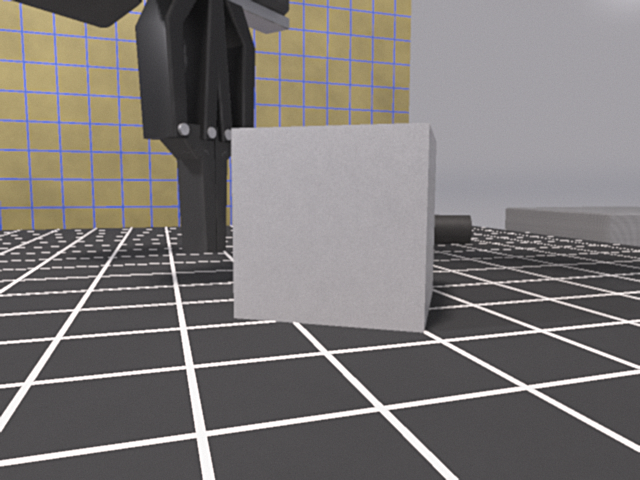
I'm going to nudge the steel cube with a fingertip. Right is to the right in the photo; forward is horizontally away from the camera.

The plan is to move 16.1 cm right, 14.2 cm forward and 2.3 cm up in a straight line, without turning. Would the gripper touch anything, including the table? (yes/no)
no
